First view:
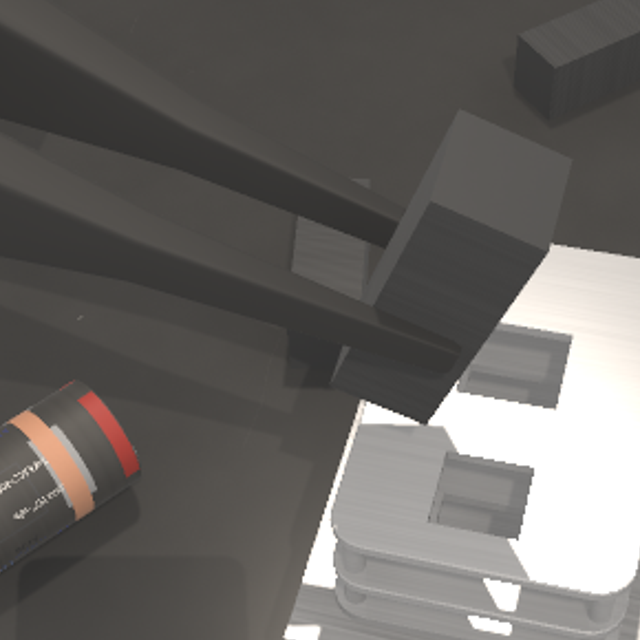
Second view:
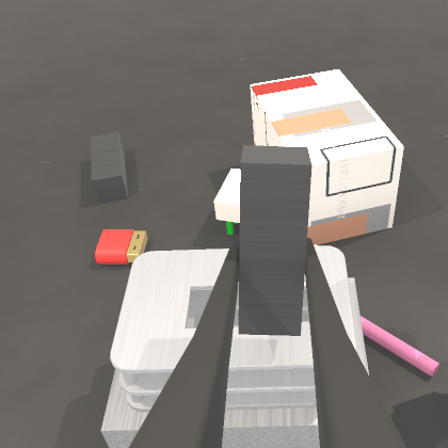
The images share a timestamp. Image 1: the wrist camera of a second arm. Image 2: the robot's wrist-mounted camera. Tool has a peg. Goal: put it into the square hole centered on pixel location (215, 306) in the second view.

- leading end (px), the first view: (390, 364)
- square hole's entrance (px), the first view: (515, 362)
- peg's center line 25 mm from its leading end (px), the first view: (431, 298)
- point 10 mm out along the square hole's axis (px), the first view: (518, 332)
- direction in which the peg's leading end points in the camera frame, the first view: [-0.29, 0.38, 0.88]
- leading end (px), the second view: (269, 318)
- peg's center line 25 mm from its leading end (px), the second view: (272, 256)
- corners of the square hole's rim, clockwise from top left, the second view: (190, 286), (243, 284), (241, 326), (184, 328)
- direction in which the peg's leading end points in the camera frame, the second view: [-0.04, 0.91, 0.41]
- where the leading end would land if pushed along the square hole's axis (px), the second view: (271, 350)
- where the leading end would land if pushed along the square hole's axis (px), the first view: (390, 423)
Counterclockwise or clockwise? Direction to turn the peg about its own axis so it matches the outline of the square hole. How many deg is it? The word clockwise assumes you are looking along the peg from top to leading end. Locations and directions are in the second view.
0 degrees
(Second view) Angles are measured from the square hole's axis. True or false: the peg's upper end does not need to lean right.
true
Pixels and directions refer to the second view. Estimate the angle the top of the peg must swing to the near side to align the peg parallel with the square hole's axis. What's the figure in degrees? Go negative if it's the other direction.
+19
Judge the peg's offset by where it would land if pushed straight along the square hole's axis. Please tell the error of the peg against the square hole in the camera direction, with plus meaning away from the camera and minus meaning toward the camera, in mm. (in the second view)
-26.2 mm
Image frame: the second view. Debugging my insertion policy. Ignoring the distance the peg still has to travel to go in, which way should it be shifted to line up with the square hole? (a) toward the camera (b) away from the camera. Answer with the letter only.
b
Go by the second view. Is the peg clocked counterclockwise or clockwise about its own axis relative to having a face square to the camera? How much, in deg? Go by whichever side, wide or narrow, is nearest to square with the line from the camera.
1 degree counterclockwise
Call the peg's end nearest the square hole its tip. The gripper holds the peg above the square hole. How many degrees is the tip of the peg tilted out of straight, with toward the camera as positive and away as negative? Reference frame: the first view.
-8°
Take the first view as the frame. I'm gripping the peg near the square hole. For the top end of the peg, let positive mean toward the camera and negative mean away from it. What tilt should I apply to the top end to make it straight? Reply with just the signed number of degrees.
-8
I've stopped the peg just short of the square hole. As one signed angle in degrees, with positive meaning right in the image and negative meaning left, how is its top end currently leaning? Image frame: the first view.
19°
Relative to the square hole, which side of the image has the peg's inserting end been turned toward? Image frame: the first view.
Left
